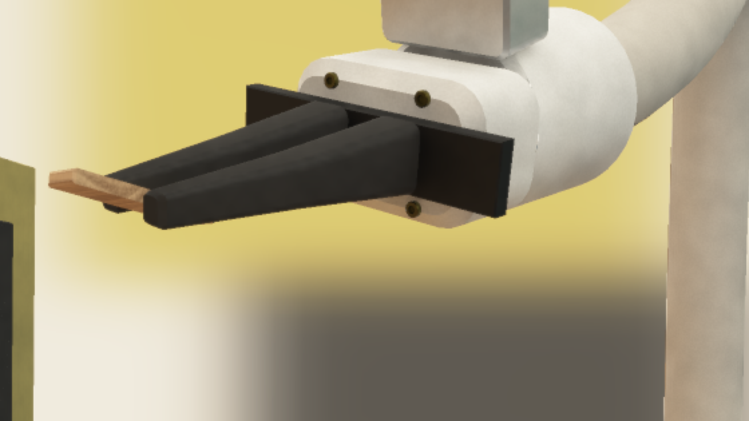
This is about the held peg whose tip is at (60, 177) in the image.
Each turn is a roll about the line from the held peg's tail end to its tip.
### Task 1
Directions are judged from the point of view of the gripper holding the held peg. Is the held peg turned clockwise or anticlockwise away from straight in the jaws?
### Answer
Clockwise
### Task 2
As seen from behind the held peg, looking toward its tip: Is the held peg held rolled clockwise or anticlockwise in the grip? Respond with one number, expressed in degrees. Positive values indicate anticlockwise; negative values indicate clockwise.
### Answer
-17
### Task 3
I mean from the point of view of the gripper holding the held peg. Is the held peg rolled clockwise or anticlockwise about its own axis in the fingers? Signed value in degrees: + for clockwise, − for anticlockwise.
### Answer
17
